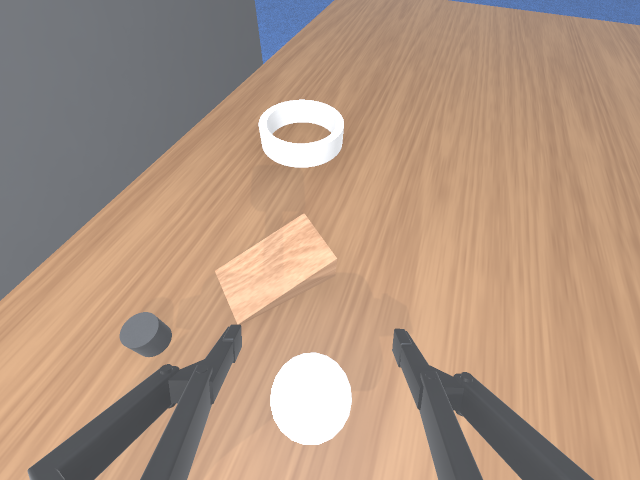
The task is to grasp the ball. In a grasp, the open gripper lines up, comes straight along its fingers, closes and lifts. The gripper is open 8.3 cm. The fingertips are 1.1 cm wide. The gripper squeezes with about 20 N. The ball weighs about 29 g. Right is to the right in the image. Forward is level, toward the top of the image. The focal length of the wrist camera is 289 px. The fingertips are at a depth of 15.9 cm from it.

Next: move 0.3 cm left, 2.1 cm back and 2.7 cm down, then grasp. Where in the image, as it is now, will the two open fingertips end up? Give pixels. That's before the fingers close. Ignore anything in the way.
(240, 386) and (382, 389)

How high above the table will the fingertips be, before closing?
1.7 cm

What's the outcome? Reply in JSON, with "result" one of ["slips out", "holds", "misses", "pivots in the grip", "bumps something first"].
{"result": "holds"}

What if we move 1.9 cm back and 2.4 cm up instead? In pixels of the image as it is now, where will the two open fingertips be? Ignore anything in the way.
(224, 360) and (411, 365)
